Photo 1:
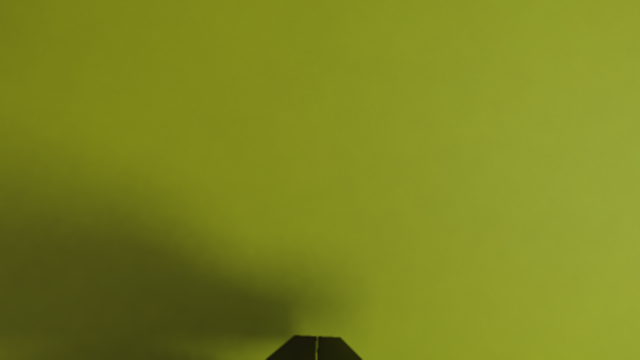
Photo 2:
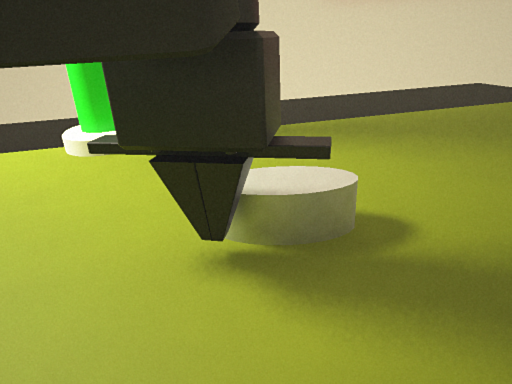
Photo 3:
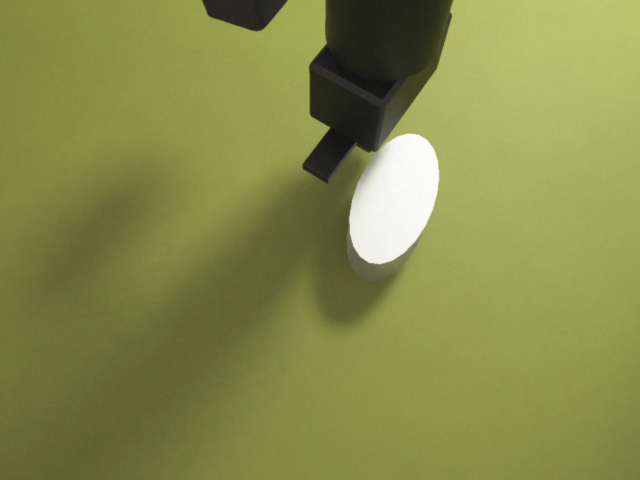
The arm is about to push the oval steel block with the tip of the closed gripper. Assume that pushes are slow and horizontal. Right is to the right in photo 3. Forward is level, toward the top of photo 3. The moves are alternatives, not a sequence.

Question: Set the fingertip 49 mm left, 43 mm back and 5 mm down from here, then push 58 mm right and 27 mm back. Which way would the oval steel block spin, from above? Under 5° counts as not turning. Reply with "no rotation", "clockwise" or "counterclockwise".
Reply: counterclockwise

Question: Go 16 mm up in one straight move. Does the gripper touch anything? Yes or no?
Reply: No

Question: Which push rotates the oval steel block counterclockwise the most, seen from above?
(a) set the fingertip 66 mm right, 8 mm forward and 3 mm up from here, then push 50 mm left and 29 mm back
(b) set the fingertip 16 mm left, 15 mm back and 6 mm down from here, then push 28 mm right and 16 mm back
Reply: (a)

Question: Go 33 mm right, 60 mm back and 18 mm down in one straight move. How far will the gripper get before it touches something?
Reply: About 4 mm

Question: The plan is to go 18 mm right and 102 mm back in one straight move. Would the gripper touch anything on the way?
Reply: Yes

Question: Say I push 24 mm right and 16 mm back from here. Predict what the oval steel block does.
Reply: It slides, and turns clockwise by about 25° (seen from above).

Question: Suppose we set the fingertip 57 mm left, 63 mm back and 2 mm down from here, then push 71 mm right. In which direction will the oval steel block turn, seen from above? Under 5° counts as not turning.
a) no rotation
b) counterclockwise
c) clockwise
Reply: b

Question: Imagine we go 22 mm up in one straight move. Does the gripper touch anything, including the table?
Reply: No.

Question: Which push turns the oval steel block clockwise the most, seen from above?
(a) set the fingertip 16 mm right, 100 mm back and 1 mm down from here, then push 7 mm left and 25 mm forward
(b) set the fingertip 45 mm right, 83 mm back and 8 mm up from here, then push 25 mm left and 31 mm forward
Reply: (a)

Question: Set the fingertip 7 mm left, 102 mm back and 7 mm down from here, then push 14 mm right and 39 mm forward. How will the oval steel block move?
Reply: It slides along with almost no turn.

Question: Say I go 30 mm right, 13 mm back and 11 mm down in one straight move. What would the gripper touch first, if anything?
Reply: The oval steel block

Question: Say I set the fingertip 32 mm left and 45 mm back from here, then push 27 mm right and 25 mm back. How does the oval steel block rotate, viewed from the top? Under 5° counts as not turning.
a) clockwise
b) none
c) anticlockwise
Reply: c
